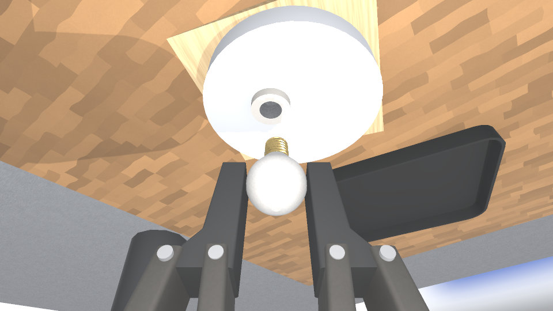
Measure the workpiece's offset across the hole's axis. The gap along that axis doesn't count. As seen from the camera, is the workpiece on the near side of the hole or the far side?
far

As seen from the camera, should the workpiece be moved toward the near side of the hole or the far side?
near

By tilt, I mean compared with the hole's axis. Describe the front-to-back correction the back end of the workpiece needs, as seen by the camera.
Leaning away from the camera

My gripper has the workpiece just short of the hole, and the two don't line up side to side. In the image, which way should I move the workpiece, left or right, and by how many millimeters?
Left, 3.3 mm

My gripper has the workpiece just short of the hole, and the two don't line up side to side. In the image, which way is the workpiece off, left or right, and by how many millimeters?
Right, 3.3 mm

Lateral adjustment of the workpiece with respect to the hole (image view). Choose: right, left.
Left
